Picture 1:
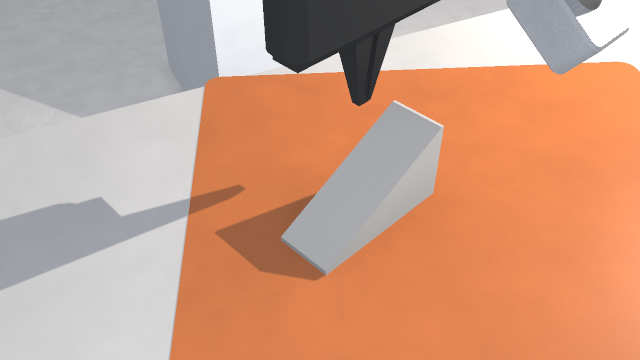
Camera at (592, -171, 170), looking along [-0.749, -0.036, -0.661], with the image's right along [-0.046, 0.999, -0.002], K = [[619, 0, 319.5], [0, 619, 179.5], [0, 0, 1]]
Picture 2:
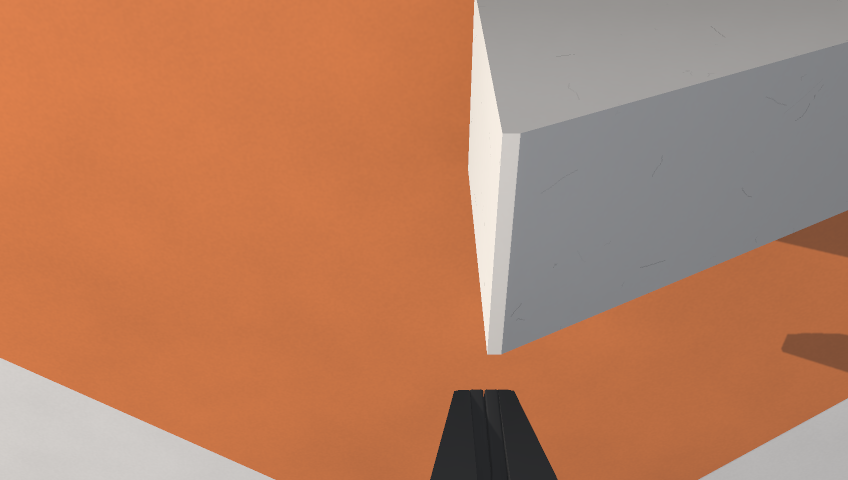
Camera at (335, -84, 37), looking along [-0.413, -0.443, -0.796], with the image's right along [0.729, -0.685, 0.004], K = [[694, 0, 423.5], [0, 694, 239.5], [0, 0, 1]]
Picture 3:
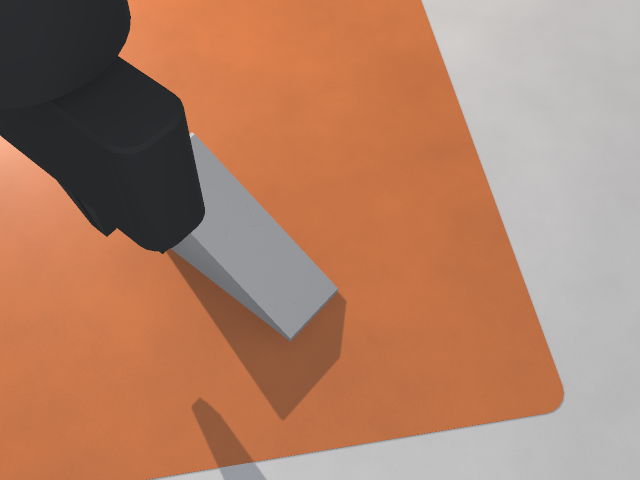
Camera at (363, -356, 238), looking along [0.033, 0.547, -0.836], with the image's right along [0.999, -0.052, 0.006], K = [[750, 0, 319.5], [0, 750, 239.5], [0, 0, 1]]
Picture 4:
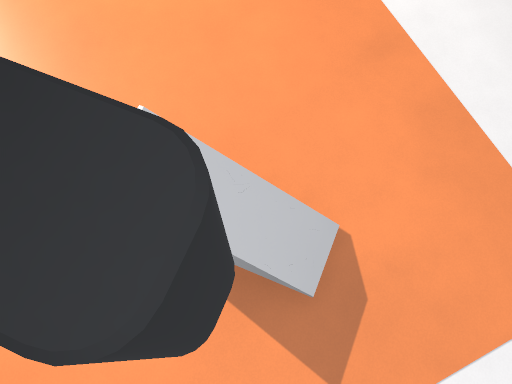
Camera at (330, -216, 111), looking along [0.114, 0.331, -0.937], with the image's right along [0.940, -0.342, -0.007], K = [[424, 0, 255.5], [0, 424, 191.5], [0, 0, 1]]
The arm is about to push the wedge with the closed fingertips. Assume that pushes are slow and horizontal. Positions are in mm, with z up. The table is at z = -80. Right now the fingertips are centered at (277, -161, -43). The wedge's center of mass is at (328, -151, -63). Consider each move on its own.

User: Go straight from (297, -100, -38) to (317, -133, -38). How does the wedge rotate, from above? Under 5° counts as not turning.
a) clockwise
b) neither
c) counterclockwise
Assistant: b

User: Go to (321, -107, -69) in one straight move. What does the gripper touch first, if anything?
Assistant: The wedge

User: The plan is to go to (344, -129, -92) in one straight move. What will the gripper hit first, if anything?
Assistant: The wedge
